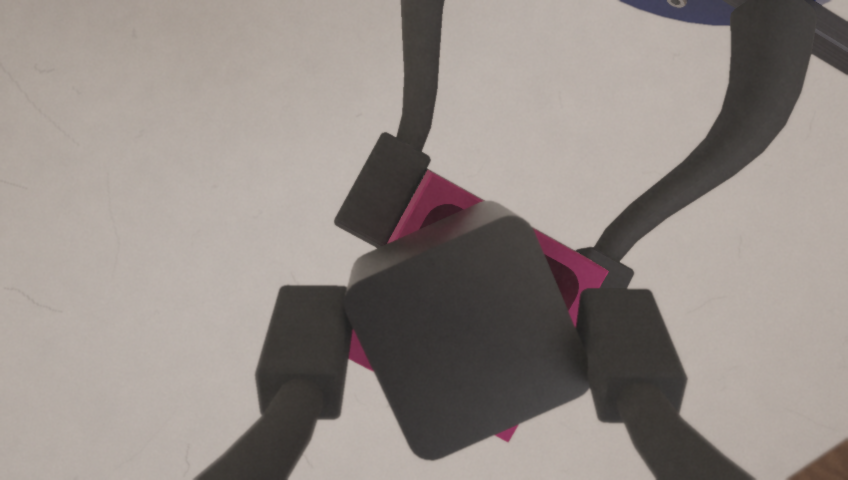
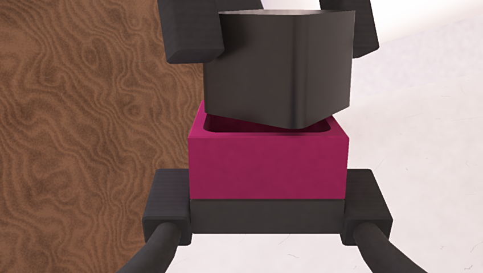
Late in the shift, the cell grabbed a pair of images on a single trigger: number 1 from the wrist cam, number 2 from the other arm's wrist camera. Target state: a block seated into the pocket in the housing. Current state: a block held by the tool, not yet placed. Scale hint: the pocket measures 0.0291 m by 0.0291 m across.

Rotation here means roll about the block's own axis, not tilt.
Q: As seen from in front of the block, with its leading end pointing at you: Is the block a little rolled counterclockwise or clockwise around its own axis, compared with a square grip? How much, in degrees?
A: clockwise, 24 deg
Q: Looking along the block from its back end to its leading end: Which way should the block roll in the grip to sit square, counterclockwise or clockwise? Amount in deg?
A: clockwise, 24 deg
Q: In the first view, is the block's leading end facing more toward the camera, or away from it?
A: away
